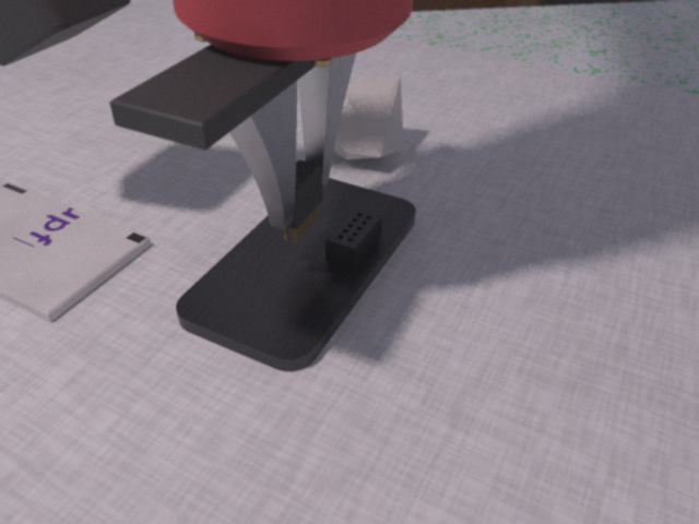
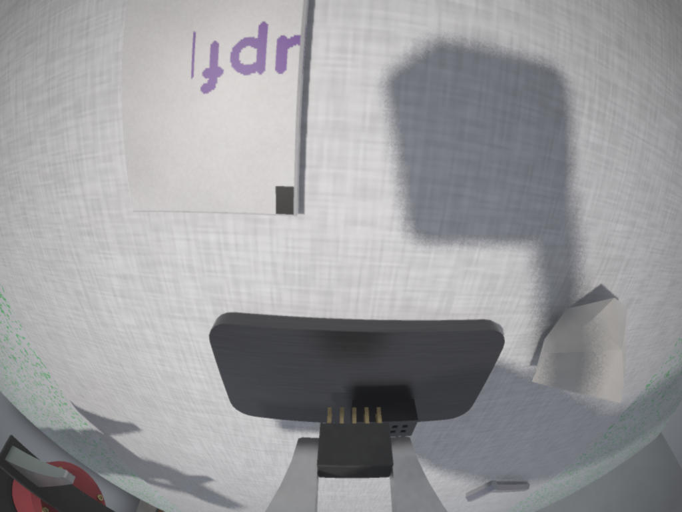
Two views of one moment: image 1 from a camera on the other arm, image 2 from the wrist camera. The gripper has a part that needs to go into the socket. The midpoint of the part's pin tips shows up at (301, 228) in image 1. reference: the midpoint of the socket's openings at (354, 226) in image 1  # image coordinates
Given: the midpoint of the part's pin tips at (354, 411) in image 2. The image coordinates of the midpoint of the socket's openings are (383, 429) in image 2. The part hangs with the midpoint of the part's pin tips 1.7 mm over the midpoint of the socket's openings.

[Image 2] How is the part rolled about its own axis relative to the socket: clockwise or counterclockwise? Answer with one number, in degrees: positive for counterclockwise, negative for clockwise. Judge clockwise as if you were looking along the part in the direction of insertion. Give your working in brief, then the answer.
Across its leading end, its midline runs from (328, 411) to (379, 411)
Matched to the socket, that would run from (328, 411) to (379, 412)
So it's rolled about 2° counterclockwise
So: 2

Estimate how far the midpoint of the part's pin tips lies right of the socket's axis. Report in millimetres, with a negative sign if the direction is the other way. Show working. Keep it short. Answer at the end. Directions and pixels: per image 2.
Leading end at (354, 411), socket at (383, 429)
Gap along the axis ≈ 1.7 mm
Pushed straight in, it lands at (353, 407)
Its miss has a component of 28.2 px left
Scale that way ≈ 3.19 px/mm
Offset = 28.2 / 3.19 = 8.8 mm
So: -8.8

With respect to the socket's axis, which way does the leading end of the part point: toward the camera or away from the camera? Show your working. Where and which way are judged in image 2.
If it were straight, the part would be seen about 57° from end-on
It's seen about 54° from end-on
Its back end leans 57 - 54 = 3° toward the camera, so its leading end points away from the camera
So: away

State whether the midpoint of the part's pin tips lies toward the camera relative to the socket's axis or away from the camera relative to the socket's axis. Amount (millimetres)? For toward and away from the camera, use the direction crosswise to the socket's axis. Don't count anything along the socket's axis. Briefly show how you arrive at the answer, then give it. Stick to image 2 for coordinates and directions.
Image 2: leading end at (354, 411), socket at (383, 429)
Image 1: leading end at (301, 228), socket at (354, 226)
Let g be the gap along the axis, d the offset away from image 2's camera, and s the offset to the right in image 2
s ≈ -8.8 mm
In image 2 it looks -6.3 mm out along the axis: 0.87 g + 0.48 d + 0.02 s = -6.3
In image 1 it looks -17.5 mm across the axis (right is positive): 0.95 d + 0.31 s = -17.5
Solving: g = 1.5 mm, d = -15.5 mm
So: 15.5 mm toward
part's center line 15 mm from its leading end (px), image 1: (297, 189)
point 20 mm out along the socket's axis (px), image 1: (355, 175)
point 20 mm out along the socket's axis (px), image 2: (388, 483)
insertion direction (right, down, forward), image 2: [0.01, -0.46, 0.89]
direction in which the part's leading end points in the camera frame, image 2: [0.02, -0.42, 0.91]
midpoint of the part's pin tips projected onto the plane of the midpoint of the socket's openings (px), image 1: (301, 232)

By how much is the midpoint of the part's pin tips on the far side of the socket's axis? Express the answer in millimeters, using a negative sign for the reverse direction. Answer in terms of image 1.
-2.7
